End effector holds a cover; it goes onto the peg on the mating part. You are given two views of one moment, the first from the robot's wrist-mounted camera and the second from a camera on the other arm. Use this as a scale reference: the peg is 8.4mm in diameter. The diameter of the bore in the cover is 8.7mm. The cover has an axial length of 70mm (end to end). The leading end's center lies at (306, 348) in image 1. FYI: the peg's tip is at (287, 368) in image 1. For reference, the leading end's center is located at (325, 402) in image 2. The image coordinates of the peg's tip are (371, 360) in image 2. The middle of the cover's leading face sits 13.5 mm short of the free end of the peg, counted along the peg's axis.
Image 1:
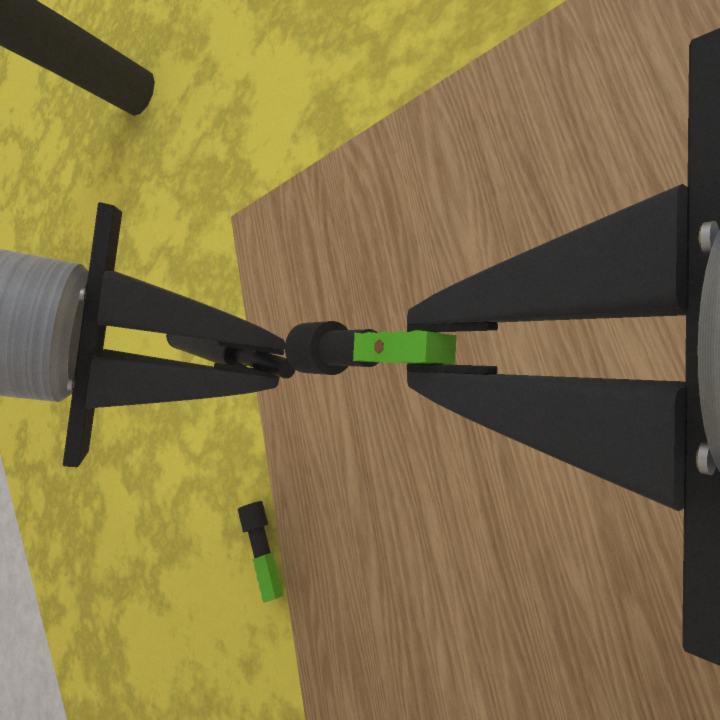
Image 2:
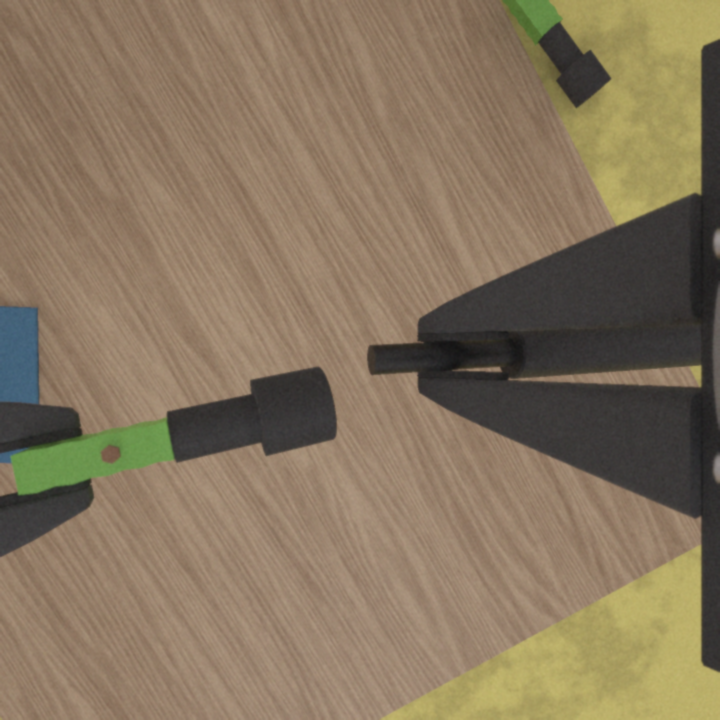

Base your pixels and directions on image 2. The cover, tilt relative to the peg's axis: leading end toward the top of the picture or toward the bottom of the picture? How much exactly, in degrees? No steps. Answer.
8° up
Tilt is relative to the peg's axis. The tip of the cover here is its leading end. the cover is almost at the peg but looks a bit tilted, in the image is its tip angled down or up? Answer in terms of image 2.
its tip is angled up.
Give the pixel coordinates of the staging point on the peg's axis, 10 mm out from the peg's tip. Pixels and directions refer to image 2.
(335, 362)
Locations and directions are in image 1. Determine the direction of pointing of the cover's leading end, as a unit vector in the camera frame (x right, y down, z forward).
[-0.63, -0.01, 0.78]
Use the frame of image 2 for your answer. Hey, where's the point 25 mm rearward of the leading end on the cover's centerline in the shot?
(229, 424)
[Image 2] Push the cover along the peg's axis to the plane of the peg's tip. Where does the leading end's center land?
(374, 398)
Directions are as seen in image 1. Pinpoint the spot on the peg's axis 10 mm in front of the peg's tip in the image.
(300, 373)
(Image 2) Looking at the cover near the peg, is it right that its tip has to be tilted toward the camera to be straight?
Yes
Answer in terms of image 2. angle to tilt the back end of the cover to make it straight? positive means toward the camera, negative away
-2°
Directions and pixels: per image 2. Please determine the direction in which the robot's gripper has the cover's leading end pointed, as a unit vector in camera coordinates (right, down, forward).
[0.94, -0.18, 0.29]
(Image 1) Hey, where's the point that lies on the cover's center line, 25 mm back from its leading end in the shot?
(344, 348)
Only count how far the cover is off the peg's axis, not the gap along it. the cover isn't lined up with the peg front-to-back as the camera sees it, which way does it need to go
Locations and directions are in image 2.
back, away from the camera
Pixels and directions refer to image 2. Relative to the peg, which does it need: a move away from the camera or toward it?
away
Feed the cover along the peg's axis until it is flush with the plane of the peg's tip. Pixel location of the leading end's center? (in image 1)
(287, 343)
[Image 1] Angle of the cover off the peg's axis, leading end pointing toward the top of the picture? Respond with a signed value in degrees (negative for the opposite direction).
-7
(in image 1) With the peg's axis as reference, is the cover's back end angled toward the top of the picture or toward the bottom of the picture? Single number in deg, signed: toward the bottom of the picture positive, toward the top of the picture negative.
-7
